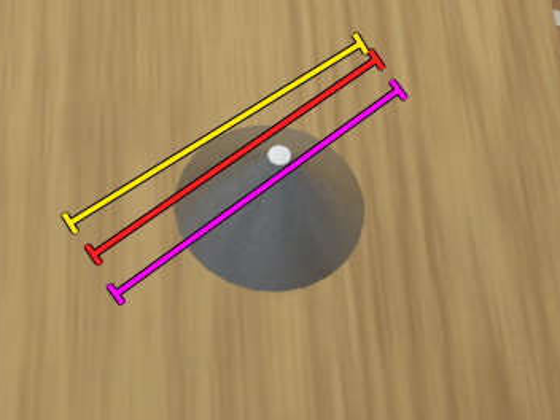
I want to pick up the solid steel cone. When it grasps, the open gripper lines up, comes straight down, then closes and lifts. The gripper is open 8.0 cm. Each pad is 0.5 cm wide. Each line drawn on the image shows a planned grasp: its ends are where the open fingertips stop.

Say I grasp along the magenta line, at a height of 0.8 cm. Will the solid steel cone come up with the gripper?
No.
